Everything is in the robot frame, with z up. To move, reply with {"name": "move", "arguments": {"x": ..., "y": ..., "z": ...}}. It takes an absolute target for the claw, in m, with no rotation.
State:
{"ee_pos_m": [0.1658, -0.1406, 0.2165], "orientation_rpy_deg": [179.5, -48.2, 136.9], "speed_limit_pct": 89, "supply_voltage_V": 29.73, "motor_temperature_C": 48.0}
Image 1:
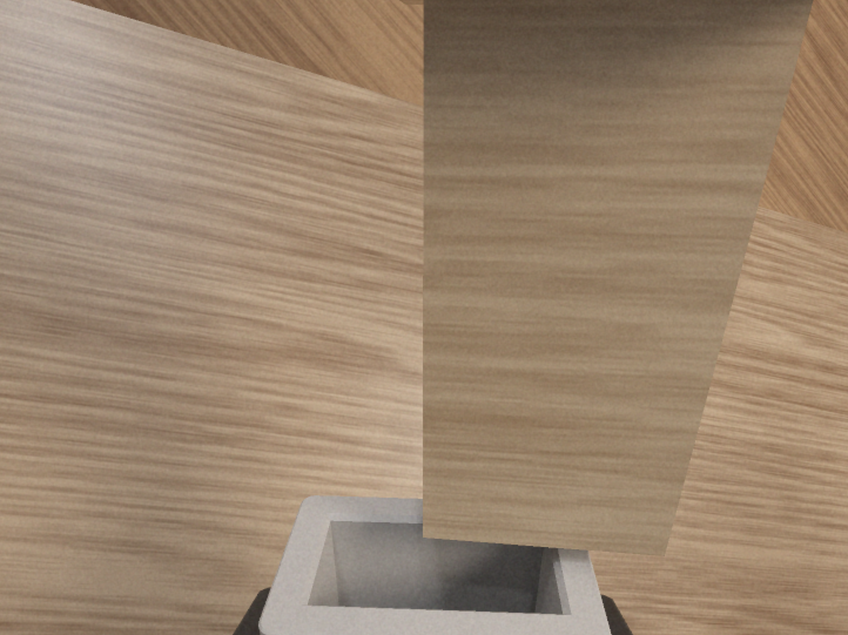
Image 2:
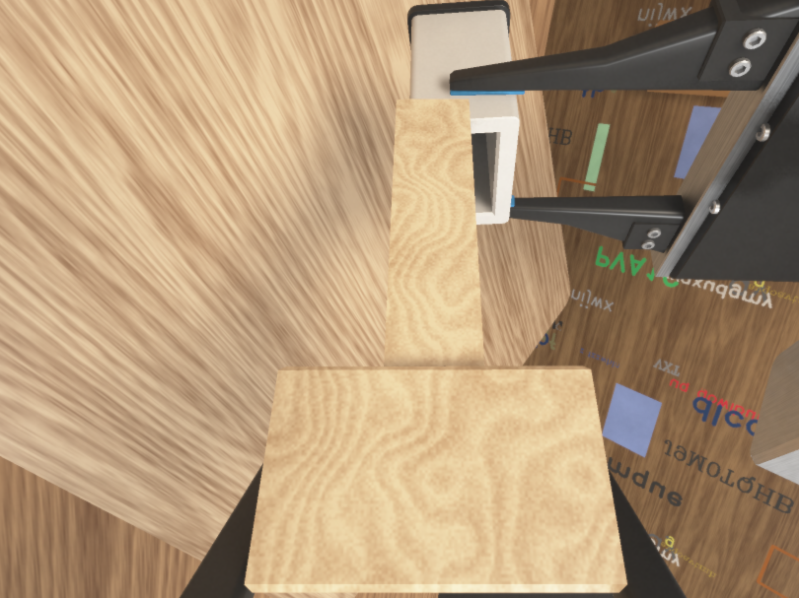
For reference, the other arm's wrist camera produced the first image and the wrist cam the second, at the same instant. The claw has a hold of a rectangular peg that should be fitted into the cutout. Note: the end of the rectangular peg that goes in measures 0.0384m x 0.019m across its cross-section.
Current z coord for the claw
0.2165
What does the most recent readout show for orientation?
[179.5, -48.2, 136.9]
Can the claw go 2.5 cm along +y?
{"name": "move", "arguments": {"x": 0.1658, "y": -0.1156, "z": 0.2165}}
